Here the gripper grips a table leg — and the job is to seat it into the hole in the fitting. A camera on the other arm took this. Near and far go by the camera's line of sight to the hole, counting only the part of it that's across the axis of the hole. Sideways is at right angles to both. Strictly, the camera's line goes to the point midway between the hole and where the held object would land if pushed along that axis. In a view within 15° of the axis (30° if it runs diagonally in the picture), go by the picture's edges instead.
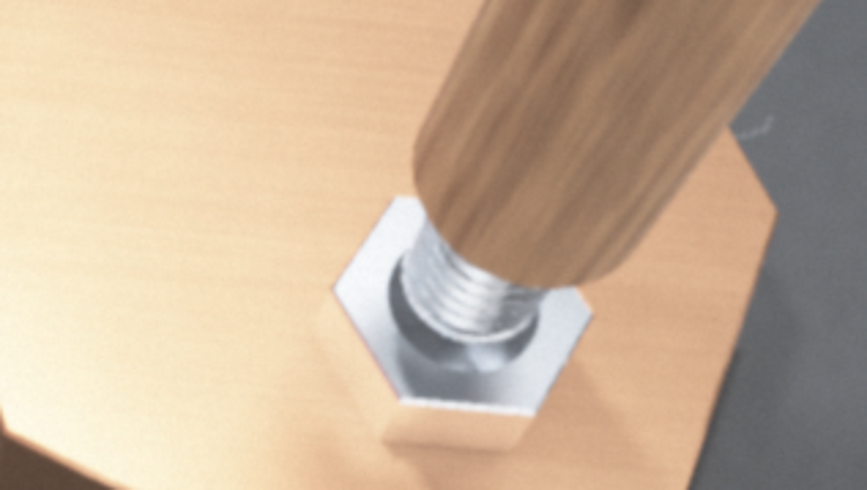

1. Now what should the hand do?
It's lined up and straight, so slide it straight in.
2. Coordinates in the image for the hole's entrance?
x=463, y=300
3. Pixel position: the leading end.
x=469, y=281
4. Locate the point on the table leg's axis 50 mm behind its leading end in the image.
x=621, y=31
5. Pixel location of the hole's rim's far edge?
x=495, y=243
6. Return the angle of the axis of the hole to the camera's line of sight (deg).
31.9 deg
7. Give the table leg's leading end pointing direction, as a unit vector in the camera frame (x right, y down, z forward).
[-0.12, 0.47, 0.87]
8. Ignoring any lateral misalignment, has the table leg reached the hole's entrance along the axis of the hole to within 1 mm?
No
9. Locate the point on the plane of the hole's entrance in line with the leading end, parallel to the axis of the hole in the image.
x=461, y=296
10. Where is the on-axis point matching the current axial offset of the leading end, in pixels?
x=471, y=286
